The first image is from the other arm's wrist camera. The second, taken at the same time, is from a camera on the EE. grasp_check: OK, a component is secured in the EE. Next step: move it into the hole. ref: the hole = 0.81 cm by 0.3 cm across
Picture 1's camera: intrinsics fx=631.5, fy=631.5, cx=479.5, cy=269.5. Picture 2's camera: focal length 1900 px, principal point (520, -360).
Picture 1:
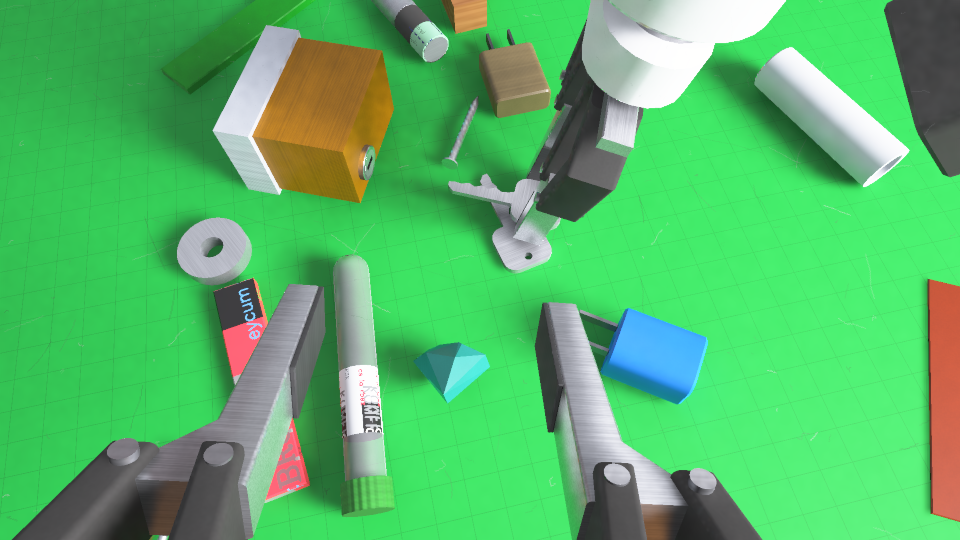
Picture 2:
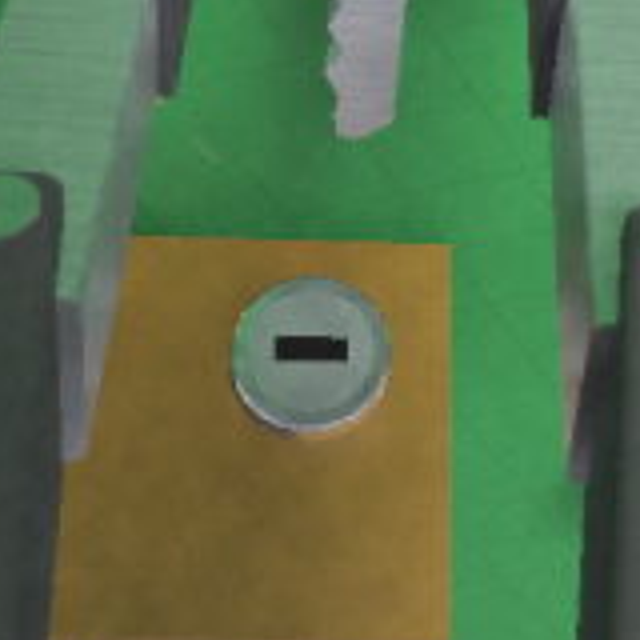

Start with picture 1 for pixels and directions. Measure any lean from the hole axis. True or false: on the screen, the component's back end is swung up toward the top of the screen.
False
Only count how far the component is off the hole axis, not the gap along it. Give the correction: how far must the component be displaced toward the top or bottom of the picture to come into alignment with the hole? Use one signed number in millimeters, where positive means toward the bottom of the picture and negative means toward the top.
-3.7 mm
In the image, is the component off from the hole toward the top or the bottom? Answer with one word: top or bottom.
bottom
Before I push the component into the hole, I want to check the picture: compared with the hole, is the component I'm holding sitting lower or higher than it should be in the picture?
lower
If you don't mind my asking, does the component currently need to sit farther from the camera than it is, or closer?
closer
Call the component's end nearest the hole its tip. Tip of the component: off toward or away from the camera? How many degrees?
Toward, 3.5°
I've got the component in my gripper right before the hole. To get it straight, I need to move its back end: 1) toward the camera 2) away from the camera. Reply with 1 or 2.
1
